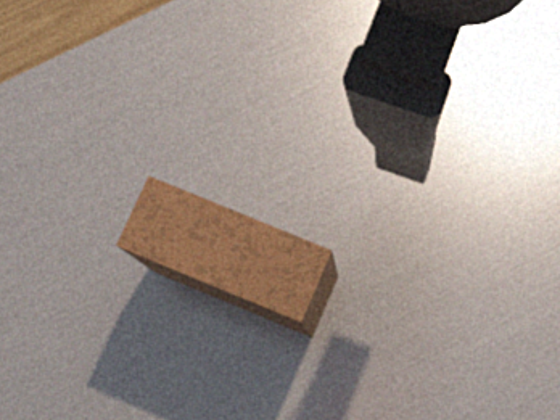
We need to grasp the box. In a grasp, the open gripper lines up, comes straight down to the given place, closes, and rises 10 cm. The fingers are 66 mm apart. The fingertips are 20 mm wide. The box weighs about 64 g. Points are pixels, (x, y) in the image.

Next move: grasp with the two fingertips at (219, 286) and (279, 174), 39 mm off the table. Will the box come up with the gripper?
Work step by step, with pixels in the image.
Way in: a finger hits the box at (187, 265).
Answer: No.
